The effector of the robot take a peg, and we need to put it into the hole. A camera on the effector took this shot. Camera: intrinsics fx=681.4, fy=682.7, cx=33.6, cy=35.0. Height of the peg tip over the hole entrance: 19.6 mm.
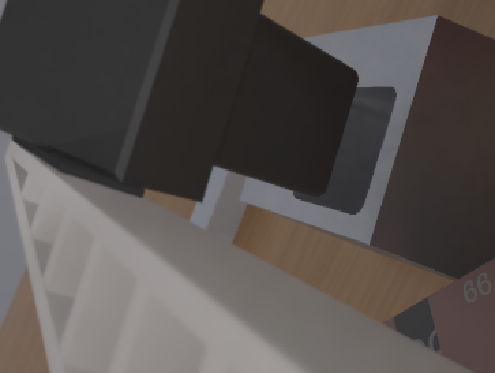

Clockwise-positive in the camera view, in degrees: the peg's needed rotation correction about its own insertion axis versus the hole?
-2°

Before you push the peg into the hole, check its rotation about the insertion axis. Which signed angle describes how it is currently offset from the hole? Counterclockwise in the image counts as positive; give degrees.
-2°

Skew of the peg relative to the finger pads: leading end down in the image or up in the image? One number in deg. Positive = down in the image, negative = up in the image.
-1

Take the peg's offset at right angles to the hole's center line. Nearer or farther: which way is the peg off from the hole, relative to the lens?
Nearer

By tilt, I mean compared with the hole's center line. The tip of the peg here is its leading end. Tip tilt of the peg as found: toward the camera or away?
As found, the tip is tilted 33° away from the camera.

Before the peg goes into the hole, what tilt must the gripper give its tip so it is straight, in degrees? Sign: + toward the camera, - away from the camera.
+33°

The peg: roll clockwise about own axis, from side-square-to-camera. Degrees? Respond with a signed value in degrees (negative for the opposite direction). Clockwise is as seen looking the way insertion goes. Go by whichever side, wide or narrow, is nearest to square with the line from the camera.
-8

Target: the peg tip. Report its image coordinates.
(281, 118)

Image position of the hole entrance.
(340, 146)

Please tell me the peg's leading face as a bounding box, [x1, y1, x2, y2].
[211, 48, 362, 201]

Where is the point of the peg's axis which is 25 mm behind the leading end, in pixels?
(223, 93)

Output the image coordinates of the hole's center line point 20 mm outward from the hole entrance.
(269, 117)

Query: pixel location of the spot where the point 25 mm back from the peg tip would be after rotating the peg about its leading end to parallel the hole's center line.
(187, 80)

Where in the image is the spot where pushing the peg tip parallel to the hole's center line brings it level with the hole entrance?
(353, 147)
